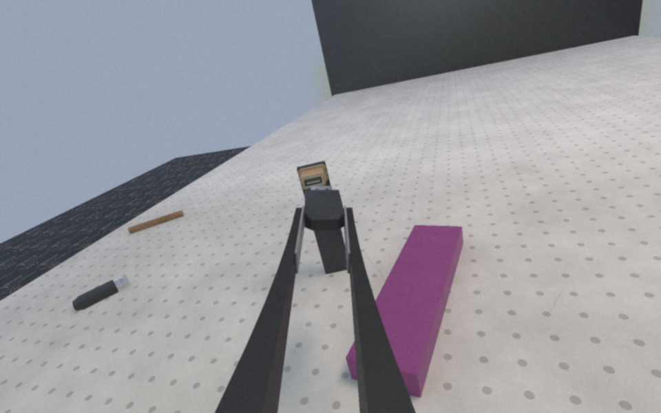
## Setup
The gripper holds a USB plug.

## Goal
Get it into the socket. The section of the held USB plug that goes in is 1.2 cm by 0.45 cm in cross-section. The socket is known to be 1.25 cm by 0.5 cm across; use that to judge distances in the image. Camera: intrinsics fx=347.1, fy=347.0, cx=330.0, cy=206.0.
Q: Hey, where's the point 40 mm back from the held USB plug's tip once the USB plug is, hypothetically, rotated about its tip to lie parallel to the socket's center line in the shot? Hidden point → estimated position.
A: (322, 219)
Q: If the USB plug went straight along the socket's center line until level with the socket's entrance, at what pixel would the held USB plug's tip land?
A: (320, 167)
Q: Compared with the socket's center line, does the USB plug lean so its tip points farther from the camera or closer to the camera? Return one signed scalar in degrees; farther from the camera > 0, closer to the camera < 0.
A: 1.8
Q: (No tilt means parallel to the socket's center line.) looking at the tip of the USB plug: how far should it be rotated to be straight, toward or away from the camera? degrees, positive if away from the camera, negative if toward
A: -1.8°
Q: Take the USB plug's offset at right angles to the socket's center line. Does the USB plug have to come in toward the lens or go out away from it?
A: out
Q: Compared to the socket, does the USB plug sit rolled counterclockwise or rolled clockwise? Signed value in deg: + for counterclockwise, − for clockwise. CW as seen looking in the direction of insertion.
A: -12.6
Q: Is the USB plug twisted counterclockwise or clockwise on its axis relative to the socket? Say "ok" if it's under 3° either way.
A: clockwise
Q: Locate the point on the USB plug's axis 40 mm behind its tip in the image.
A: (324, 217)
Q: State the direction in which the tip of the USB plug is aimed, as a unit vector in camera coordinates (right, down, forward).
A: [-0.06, -0.37, 0.93]
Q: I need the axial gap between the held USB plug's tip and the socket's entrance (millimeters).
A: 43 mm
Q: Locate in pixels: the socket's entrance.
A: (313, 181)
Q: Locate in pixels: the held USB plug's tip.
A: (321, 189)
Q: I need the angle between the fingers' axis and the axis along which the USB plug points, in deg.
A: 5.3°
